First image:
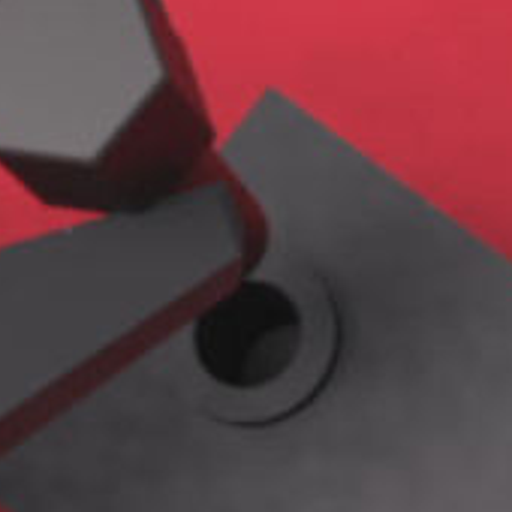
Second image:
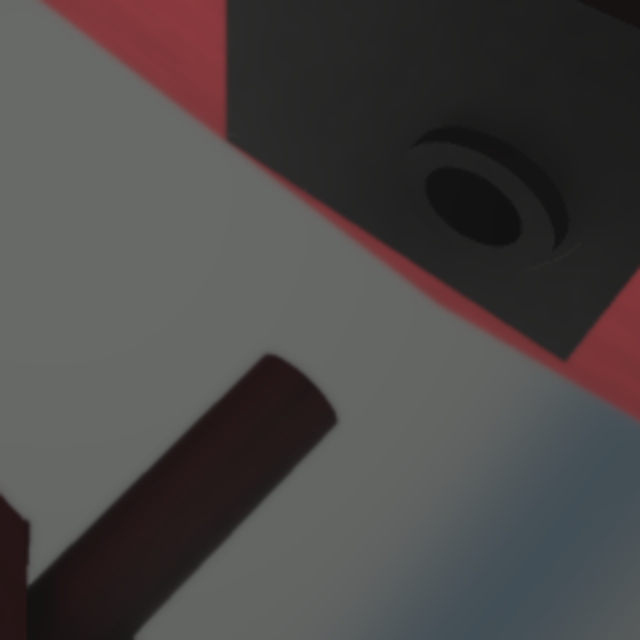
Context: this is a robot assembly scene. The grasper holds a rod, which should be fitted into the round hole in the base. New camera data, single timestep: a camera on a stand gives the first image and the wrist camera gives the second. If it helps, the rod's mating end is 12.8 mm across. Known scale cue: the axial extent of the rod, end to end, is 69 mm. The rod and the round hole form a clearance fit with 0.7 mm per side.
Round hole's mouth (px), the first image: (247, 333)
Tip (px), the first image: (215, 236)
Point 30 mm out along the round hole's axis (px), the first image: (182, 277)
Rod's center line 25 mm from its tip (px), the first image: (165, 180)
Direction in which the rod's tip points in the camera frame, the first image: [0.25, 0.23, 0.94]
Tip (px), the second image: (299, 389)
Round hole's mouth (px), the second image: (471, 207)
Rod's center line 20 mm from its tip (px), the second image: (194, 496)
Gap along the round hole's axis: 34.6 mm
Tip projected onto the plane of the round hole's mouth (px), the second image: (450, 222)
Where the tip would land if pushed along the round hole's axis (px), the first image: (287, 305)

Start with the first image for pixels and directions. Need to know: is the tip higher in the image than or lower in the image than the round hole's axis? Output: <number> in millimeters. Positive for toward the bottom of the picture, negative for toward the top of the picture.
-3.3

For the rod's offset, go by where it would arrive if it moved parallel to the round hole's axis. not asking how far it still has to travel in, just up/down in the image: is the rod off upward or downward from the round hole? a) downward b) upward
b

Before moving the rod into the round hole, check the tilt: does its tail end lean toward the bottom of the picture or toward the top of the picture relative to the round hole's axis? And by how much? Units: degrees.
1° down

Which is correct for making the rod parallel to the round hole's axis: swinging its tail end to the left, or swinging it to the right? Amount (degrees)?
3° left

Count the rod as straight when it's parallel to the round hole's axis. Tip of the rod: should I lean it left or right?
Right.

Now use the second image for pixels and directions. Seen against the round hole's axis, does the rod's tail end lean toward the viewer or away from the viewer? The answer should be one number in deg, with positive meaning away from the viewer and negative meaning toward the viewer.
2

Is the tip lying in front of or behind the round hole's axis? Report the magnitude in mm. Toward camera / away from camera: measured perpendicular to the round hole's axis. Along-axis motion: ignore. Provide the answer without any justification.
6.2 mm behind
